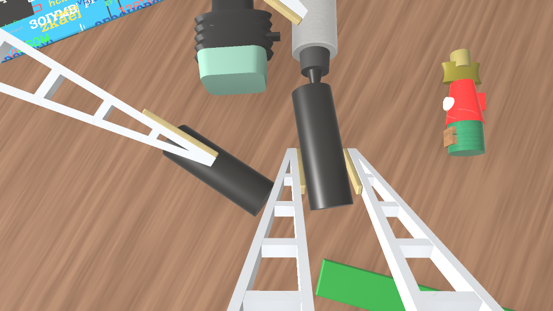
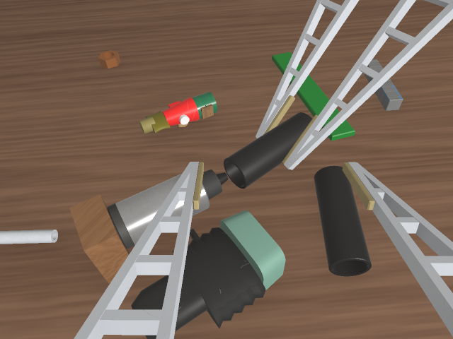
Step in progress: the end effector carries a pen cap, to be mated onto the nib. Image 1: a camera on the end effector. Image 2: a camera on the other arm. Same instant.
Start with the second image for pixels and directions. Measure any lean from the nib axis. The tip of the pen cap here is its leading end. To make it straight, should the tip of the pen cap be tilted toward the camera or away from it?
The tip should be tilted 4° away from the camera.
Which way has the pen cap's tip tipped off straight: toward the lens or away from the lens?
Toward the lens, by 4°.
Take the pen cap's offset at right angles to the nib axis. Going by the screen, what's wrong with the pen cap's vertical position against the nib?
It's low
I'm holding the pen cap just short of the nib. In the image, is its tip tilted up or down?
Down
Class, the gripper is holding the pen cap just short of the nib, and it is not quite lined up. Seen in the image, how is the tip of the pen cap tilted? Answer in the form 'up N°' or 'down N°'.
down 7°
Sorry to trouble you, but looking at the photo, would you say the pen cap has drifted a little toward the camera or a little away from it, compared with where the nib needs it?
toward
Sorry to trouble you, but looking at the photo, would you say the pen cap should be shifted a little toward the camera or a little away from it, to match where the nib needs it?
away
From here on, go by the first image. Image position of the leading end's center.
(311, 91)
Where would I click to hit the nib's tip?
(315, 84)
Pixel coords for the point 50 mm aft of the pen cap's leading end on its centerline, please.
(328, 190)
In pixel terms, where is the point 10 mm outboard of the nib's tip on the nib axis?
(315, 103)
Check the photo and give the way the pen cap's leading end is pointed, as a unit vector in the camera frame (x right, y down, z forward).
[-0.14, -0.97, 0.21]
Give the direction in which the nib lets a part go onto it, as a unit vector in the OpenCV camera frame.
[0.01, -0.98, 0.20]
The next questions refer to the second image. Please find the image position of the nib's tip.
(226, 176)
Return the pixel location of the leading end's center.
(234, 174)
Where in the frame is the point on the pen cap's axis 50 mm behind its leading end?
(296, 132)
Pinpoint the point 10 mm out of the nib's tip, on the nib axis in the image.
(241, 168)
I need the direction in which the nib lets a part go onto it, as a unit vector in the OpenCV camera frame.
[-0.86, 0.41, -0.31]
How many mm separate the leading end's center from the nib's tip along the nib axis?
4.2 mm
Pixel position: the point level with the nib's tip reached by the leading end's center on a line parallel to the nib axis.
(228, 177)
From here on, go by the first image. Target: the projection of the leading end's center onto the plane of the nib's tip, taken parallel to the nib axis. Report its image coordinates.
(310, 83)
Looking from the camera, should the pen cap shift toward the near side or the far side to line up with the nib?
Far side
